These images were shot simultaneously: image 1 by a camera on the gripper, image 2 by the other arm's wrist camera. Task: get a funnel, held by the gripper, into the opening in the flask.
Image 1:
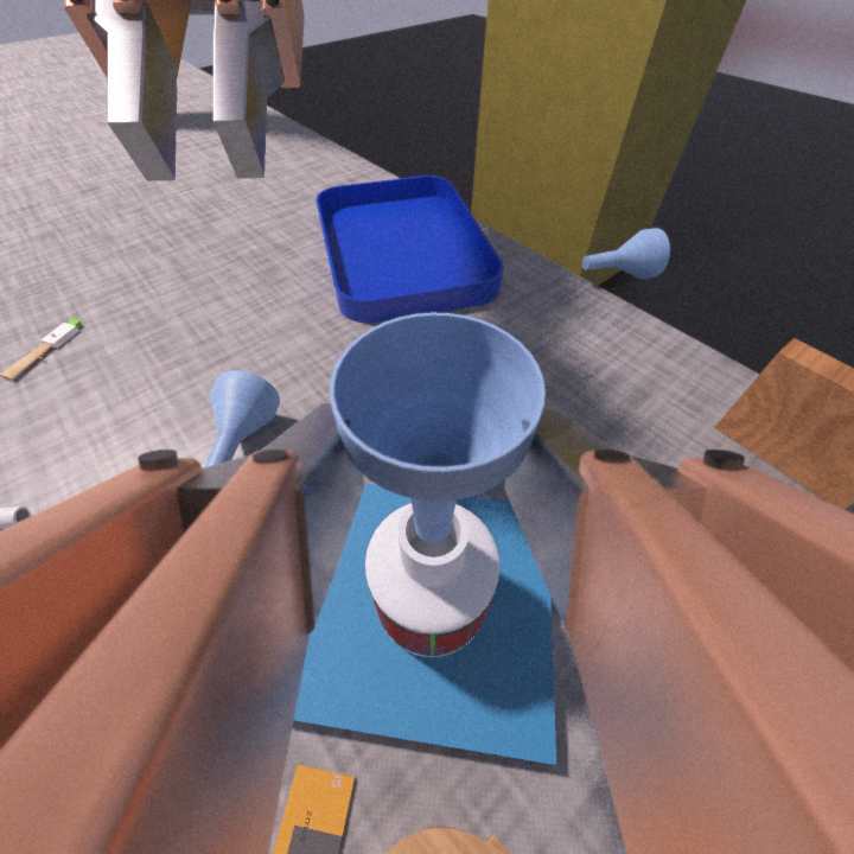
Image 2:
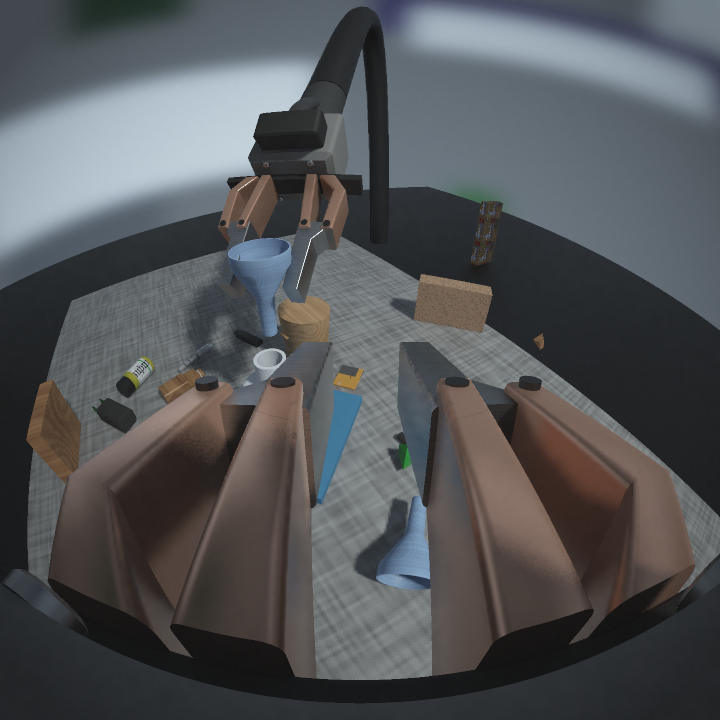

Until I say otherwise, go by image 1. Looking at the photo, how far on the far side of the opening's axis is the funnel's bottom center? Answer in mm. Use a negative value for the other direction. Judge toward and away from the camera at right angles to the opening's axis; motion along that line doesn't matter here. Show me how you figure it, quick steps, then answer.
Image 1: bottom at [433, 526], opening at [433, 530]
Image 2: bottom at [270, 332], opening at [269, 358]
Let g be the gap along the axis, d the offset away from image 1's camera, and s the offset to the right in image 1
s ≈ -0.2 mm
In image 1 it looks 1.0 mm out along the axis: 0.41 g + 0.91 d = 1.0
In image 2 it looks 18.5 mm out along the axis: 0.79 g - 0.54 d + 0.29 s = 18.5
Solving: g = 18.5 mm, d = -7.3 mm
Answer: -7.3
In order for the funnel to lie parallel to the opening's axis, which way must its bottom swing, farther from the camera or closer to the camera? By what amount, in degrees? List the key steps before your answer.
If it were straight, the funnel would be seen about 25° from end-on
It's seen about 25° from end-on
Its top leans 25 - 25 = 0°
Answer: 0 degrees
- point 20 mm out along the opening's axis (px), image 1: [434, 502]
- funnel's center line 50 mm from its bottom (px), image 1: [435, 424]
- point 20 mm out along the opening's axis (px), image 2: [265, 336]
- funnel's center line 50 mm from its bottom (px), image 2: [261, 268]
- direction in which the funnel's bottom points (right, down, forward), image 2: [-0.03, 0.77, 0.64]
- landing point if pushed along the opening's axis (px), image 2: [273, 352]
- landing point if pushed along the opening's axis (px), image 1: [432, 550]
